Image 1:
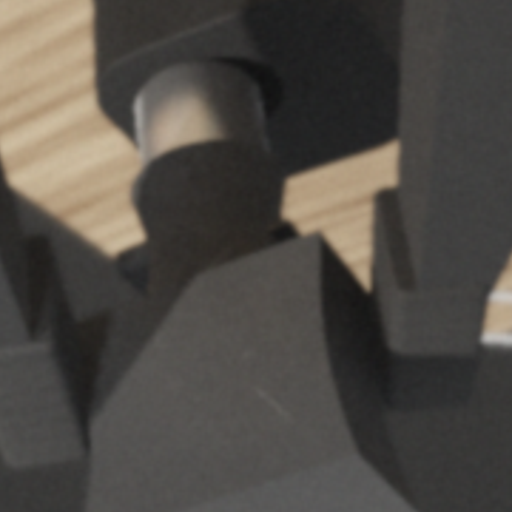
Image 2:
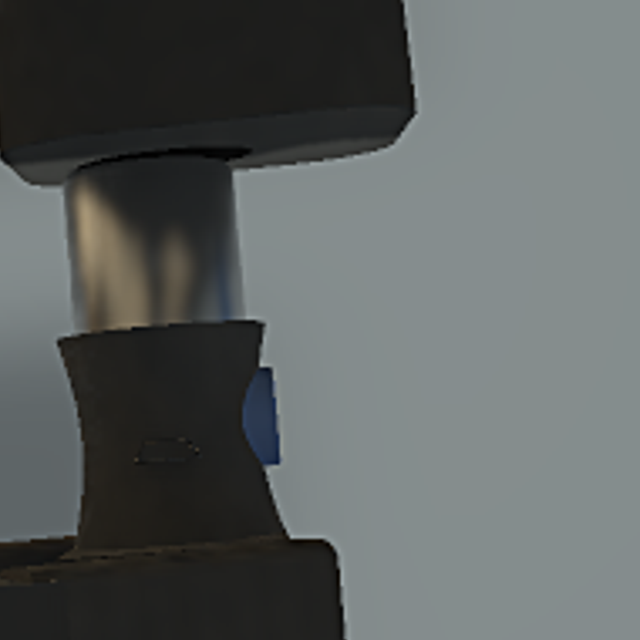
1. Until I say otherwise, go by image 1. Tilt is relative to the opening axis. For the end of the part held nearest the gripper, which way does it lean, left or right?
right

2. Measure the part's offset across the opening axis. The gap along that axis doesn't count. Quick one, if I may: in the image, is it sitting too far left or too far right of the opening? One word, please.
left

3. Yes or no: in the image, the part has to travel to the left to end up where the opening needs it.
No

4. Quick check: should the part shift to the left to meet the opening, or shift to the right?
It should shift to the right.

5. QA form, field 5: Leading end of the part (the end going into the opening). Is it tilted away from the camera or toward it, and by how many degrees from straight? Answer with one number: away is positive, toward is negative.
2°

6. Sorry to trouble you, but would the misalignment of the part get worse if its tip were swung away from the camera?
Yes

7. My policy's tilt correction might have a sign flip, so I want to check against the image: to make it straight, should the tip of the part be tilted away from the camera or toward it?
The tip should be tilted toward the camera.
